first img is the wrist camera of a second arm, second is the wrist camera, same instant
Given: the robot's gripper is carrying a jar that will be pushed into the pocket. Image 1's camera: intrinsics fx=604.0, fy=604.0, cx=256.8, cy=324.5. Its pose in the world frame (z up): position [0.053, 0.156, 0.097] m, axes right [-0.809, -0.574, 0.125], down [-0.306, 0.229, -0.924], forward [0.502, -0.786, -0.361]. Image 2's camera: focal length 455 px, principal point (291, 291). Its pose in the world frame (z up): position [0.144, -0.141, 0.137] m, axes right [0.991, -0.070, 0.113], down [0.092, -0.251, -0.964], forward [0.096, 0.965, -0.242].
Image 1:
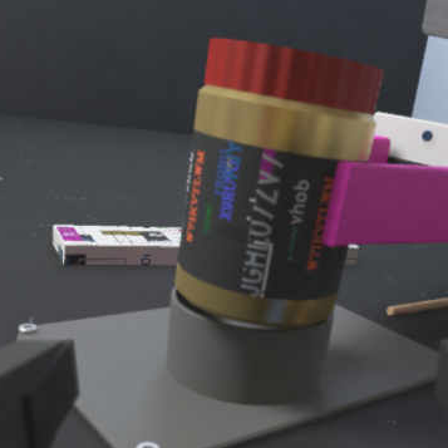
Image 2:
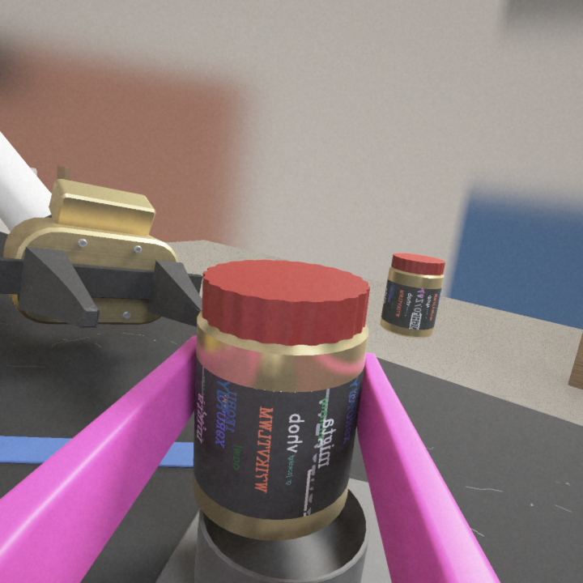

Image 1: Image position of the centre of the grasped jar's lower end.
(254, 297)
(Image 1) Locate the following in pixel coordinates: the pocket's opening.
(253, 299)
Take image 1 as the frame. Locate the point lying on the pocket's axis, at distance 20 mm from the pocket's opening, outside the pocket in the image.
(260, 243)
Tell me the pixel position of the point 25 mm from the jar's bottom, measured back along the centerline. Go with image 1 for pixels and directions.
(267, 224)
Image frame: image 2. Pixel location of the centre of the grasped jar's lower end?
(270, 484)
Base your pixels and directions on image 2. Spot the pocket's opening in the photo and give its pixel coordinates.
(285, 509)
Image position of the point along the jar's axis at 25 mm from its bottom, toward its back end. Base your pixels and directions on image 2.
(275, 421)
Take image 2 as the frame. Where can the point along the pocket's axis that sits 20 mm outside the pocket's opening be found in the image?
(292, 457)
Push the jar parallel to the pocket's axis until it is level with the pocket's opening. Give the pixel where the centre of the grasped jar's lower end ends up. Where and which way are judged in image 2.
(269, 493)
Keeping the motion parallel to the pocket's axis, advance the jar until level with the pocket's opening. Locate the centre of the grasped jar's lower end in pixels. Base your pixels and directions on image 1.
(252, 308)
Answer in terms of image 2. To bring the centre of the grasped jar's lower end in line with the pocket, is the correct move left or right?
Right
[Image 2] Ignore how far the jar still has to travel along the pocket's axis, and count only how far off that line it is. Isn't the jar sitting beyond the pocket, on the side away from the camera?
Yes
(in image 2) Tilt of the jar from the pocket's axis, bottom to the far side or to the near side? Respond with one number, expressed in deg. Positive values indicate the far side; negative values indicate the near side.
2
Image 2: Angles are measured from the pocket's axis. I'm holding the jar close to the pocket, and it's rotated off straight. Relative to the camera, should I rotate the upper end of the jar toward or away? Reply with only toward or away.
away
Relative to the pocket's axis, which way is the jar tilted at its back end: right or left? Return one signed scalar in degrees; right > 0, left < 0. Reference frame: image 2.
-2
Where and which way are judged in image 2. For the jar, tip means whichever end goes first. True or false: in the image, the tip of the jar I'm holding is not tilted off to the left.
True
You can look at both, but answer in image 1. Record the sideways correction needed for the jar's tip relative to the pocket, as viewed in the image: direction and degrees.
Right, 2°
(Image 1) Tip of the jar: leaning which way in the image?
Left
